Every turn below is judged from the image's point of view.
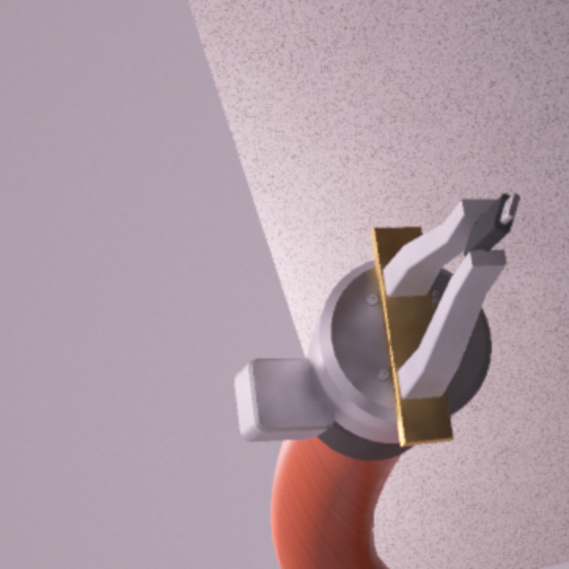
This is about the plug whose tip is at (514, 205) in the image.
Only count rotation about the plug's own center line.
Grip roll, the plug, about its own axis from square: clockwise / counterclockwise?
clockwise
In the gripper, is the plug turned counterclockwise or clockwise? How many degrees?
clockwise, 24°
